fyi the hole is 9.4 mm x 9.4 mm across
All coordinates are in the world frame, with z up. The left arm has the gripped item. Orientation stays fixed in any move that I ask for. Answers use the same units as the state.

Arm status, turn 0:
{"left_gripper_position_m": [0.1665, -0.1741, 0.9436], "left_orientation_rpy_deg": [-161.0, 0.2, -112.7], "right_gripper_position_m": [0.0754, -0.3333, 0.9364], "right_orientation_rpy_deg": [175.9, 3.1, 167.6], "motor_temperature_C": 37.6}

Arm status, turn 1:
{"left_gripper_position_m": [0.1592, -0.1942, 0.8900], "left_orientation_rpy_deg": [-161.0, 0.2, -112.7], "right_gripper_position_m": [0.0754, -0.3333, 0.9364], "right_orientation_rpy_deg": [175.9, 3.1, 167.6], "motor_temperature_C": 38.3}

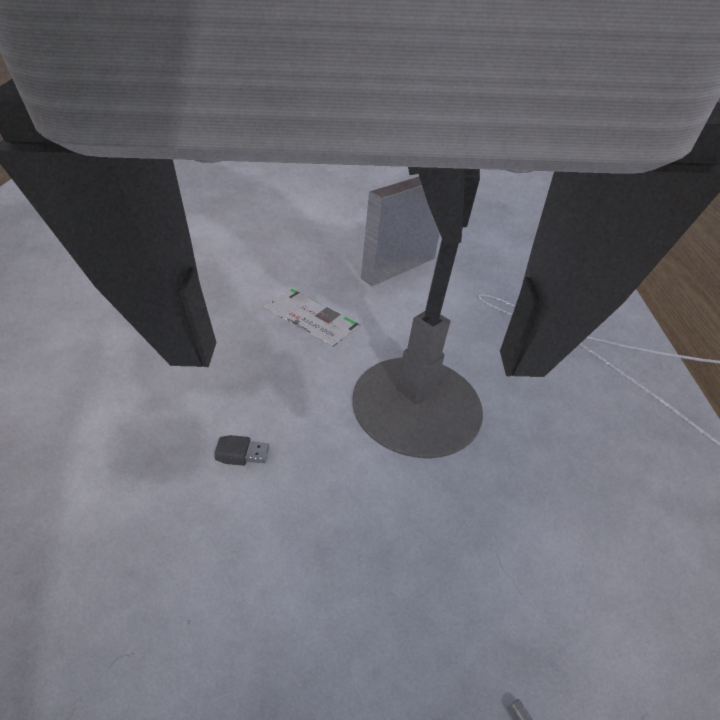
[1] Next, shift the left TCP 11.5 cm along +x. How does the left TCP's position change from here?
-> [0.1150, 0.0000, 0.0000]

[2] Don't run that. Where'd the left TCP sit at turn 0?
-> [0.1665, -0.1741, 0.9436]
